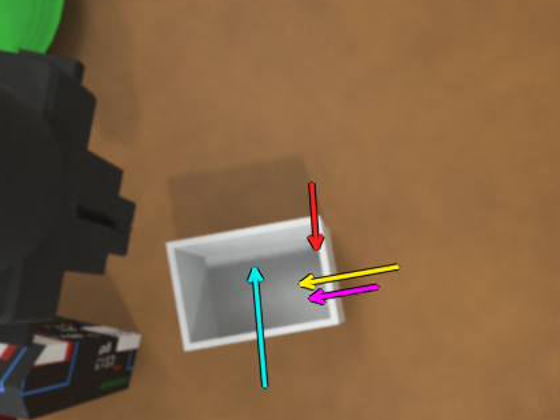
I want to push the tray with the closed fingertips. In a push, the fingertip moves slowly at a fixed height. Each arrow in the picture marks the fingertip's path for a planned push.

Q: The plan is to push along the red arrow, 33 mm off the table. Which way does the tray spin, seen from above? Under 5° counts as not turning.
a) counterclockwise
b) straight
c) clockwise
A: c
